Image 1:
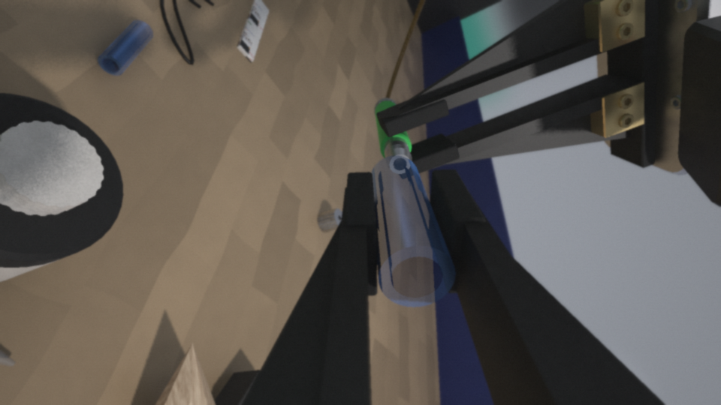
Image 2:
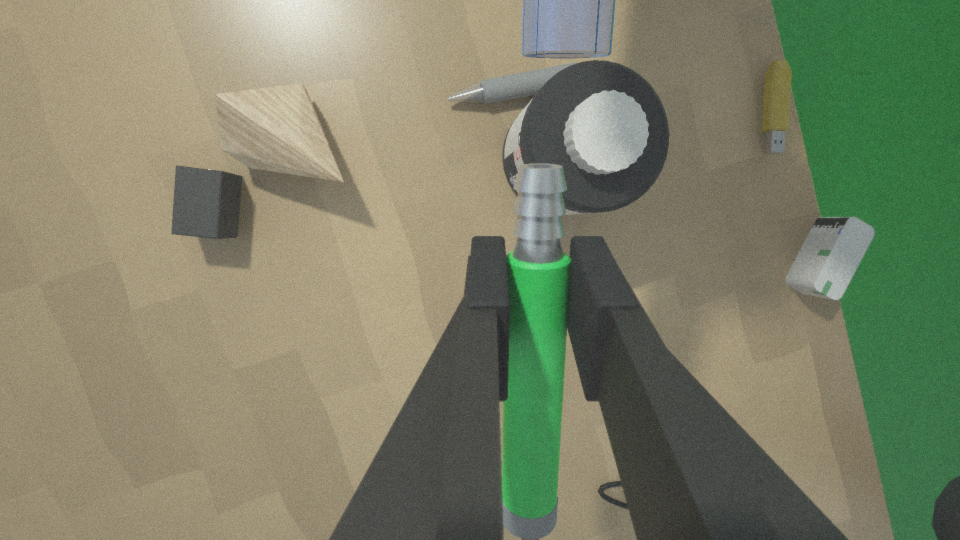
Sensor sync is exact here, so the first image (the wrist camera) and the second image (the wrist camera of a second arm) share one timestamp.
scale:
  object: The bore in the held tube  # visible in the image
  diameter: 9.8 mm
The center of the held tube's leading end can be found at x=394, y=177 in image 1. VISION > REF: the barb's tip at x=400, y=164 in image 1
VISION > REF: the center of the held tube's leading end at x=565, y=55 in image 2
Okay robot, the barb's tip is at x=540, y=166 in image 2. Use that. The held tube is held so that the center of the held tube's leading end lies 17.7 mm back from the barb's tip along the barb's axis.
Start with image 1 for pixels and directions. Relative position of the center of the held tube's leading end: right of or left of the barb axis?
left
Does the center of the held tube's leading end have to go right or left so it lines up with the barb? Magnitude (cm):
0.27 cm right
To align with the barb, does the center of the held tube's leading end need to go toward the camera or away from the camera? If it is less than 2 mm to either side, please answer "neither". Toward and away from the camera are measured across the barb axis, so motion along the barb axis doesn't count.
away
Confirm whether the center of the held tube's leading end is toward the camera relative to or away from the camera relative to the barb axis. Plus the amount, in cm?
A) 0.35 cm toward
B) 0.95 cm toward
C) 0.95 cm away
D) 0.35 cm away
A
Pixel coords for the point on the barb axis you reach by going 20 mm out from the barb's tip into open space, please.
x=406, y=189
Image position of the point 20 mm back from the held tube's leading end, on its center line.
x=401, y=209
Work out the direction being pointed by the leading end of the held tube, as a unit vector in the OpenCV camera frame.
[-0.02, -0.46, 0.89]
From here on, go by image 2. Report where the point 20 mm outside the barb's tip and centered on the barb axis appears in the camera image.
x=545, y=39
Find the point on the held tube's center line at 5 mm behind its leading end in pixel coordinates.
x=567, y=22
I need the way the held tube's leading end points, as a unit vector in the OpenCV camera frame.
[0.00, 0.94, 0.34]
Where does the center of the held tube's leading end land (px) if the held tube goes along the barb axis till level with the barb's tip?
x=560, y=164
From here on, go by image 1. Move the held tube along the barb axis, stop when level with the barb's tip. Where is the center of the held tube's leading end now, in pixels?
x=390, y=156
